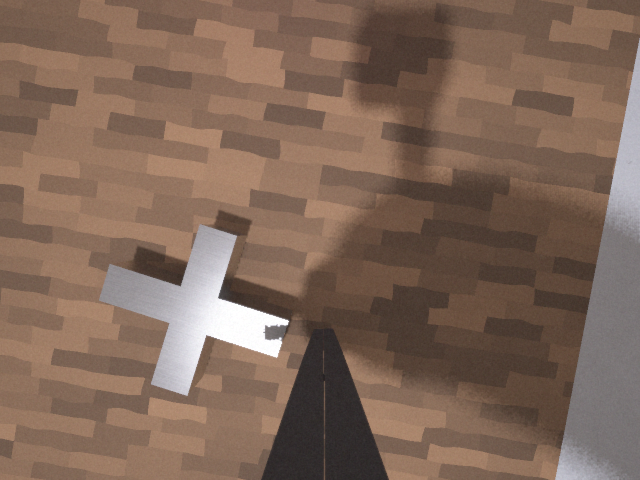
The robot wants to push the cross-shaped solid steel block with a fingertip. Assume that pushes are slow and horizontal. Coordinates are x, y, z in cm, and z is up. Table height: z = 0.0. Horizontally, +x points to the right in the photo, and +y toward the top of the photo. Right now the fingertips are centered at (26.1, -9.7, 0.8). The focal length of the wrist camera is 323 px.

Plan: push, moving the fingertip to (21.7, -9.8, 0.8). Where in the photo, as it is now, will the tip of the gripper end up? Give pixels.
(234, 345)

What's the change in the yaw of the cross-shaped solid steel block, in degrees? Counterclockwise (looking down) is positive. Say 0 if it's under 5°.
-16
